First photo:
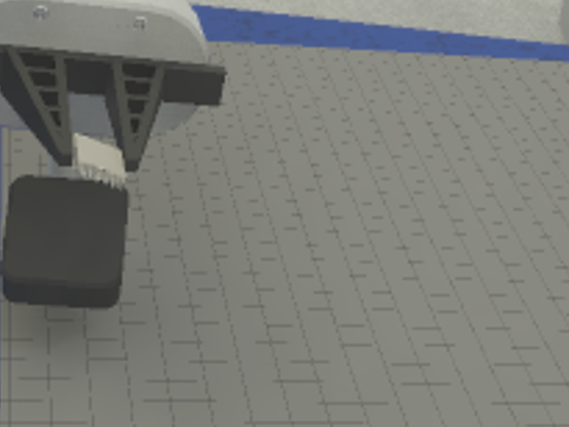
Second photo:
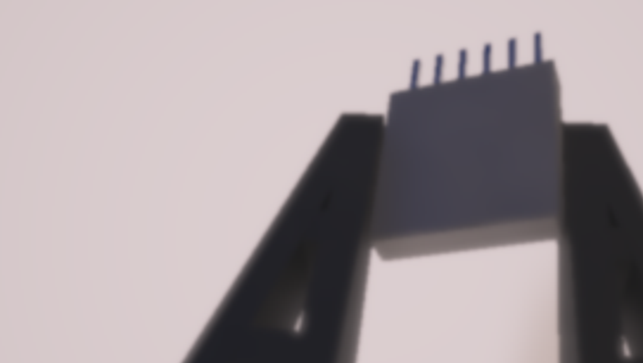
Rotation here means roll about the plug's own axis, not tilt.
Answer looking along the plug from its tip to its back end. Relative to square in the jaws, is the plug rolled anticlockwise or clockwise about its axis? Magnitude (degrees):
clockwise, 17.9 degrees

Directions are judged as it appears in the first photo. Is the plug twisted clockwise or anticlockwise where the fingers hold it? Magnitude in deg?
clockwise, 17.9 degrees

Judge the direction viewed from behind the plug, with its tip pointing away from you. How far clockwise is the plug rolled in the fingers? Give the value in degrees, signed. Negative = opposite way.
-17.9

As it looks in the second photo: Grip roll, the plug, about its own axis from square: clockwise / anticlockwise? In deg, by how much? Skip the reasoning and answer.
anticlockwise, 17.9 degrees
